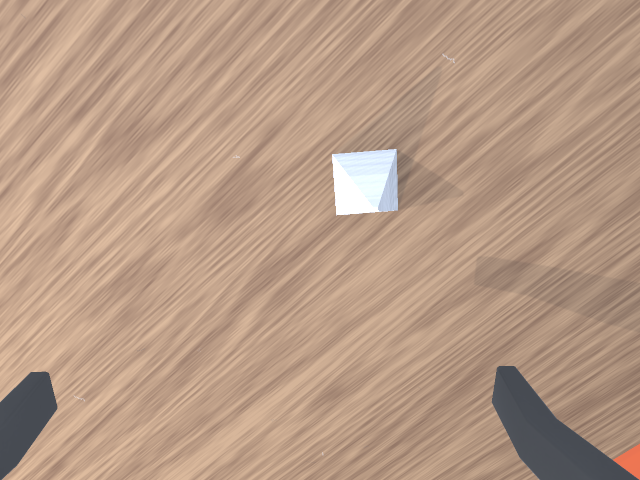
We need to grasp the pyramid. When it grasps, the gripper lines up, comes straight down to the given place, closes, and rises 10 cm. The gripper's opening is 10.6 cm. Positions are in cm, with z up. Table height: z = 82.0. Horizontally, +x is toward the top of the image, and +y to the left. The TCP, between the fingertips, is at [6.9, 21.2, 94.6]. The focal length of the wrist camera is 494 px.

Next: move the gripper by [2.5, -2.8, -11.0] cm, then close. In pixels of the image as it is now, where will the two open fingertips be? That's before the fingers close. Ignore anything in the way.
[234, 173] and [480, 171]

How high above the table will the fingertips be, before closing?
1.6 cm

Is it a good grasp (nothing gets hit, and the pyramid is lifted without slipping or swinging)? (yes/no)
yes

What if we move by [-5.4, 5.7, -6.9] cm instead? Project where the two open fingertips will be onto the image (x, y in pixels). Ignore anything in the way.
[22, 388] and [282, 385]
